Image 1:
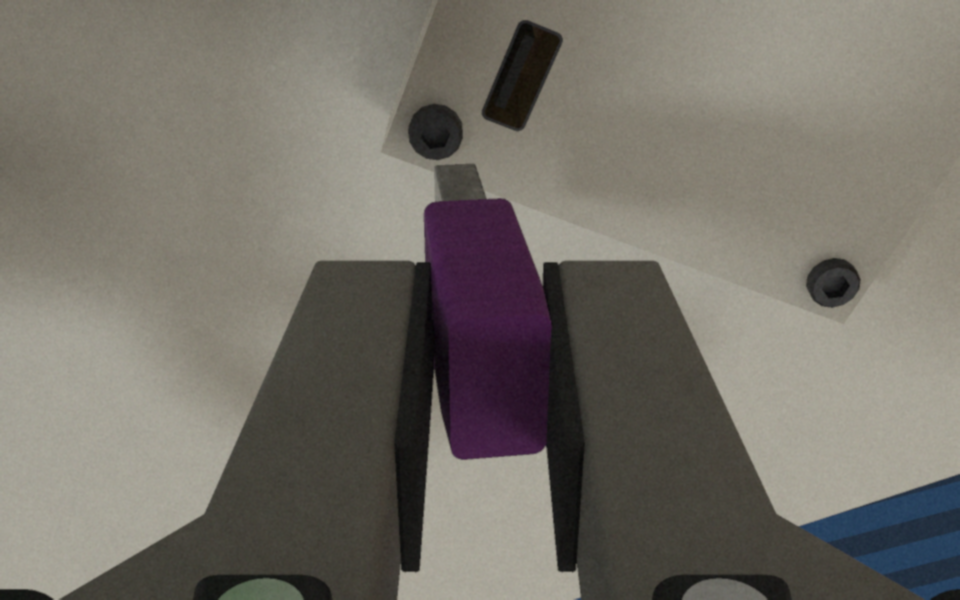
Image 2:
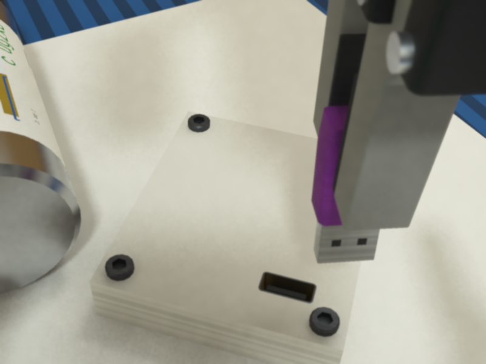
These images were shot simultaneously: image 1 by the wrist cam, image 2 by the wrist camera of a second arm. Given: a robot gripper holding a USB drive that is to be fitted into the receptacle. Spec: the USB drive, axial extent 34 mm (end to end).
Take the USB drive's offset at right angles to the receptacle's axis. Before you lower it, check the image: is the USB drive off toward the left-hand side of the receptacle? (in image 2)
No
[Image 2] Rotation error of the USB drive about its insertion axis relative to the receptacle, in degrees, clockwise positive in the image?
-22
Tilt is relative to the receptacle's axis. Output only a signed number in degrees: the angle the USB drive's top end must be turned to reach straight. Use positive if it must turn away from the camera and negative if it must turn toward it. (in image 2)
-7
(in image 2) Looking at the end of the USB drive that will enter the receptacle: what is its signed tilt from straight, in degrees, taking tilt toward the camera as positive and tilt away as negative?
7°
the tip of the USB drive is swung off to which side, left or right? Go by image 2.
right
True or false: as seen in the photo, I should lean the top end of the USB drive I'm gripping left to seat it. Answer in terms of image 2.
False
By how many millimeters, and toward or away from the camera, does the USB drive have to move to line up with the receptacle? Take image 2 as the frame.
4.6 mm away from the camera.
